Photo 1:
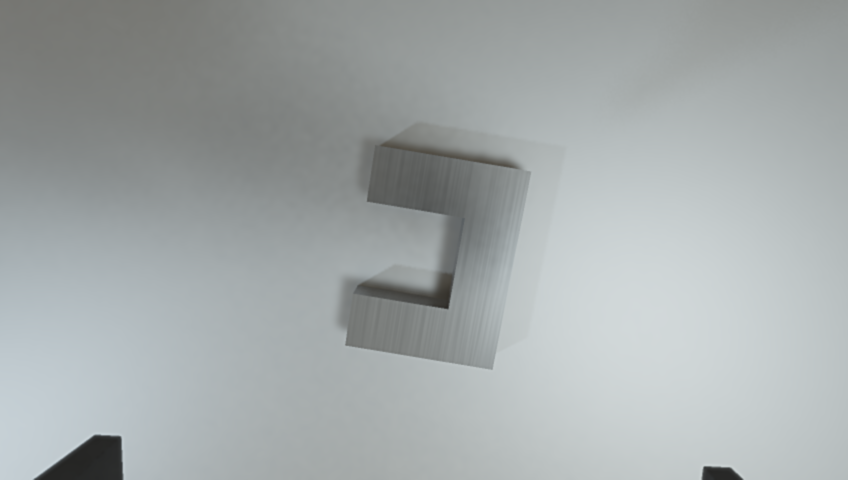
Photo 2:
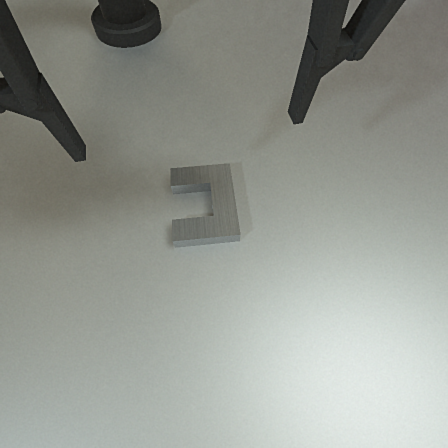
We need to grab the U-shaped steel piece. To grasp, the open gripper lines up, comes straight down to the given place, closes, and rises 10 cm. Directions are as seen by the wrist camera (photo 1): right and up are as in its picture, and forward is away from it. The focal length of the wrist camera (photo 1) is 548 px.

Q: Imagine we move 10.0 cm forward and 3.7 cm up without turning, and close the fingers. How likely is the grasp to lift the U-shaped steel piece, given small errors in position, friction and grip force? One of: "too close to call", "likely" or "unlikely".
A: likely

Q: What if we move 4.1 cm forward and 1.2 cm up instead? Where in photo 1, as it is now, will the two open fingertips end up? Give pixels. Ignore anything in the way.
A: (206, 354) and (621, 375)

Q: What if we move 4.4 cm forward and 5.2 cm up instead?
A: (211, 205) and (618, 224)

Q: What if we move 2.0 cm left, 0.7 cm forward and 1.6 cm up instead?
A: (43, 369) and (584, 396)

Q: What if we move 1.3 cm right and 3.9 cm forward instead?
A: (254, 401) and (674, 422)

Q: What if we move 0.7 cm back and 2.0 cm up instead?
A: (101, 362) and (719, 393)

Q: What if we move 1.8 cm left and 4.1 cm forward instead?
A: (142, 398) and (555, 419)
